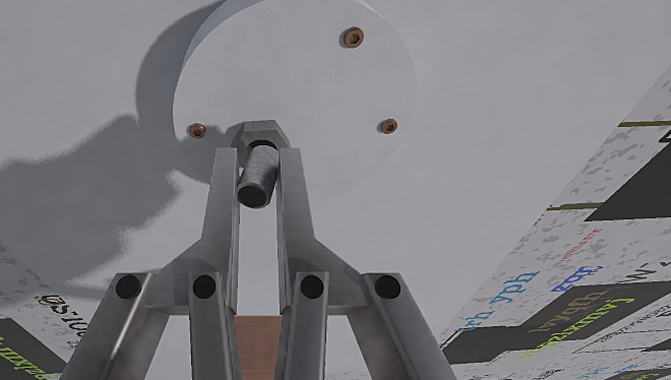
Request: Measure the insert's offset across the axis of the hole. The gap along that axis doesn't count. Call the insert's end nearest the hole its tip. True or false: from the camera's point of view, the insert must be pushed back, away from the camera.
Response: True
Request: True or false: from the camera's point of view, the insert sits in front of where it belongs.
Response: True
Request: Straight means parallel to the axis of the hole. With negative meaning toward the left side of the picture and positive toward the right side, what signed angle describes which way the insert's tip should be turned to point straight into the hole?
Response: -17°
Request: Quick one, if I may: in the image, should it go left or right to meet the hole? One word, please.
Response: left
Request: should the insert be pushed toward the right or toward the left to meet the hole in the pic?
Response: toward the left
